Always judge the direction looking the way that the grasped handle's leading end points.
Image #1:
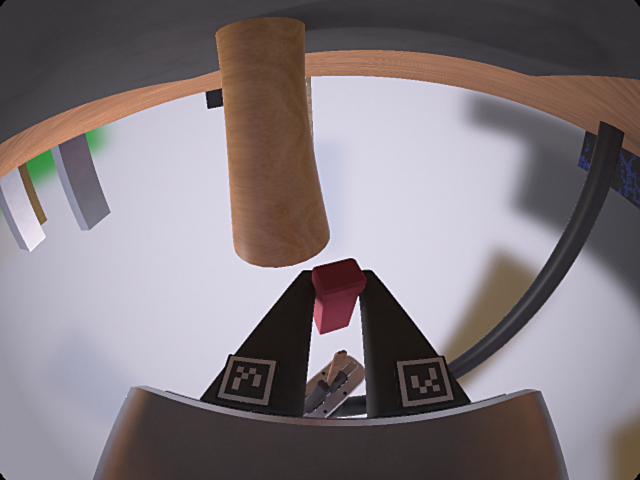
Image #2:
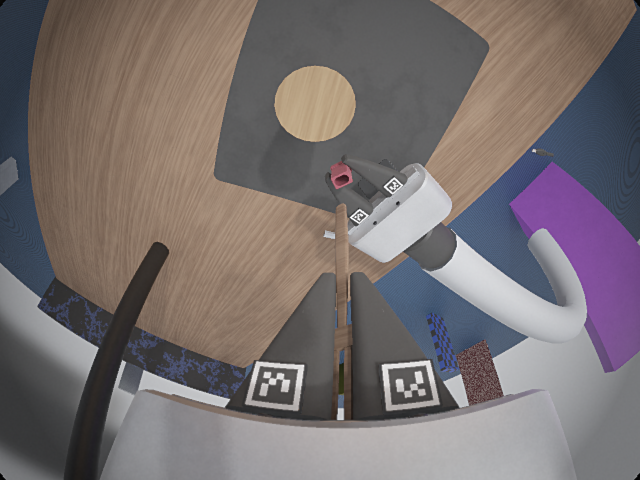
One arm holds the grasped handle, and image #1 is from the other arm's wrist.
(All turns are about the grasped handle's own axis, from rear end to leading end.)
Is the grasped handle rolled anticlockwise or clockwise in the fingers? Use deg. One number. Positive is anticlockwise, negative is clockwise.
26
